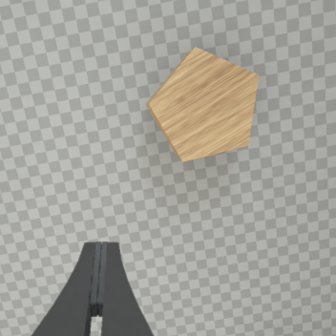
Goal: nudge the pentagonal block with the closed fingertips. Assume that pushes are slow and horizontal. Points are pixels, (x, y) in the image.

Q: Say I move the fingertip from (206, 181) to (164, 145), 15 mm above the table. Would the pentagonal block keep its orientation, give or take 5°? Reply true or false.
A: false
